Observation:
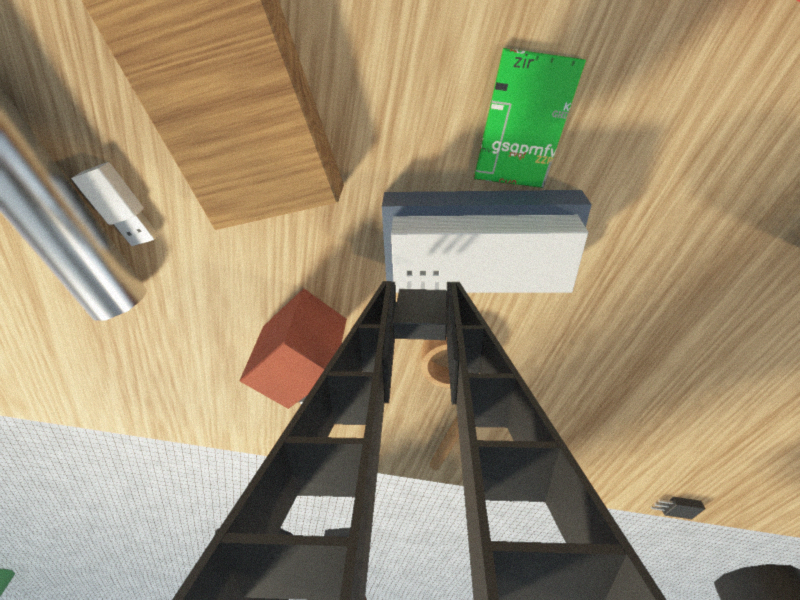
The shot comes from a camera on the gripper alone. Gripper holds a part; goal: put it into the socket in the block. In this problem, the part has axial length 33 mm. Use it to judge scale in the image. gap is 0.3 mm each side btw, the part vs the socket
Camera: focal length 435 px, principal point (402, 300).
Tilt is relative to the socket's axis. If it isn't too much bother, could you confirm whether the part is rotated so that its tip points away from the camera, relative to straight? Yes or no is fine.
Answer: Yes

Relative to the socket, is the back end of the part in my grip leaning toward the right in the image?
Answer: No

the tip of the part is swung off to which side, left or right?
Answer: right

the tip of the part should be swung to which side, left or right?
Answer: left

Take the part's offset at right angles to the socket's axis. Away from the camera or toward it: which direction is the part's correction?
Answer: Away from the camera.

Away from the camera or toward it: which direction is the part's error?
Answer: Toward the camera.

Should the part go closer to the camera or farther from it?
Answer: Farther
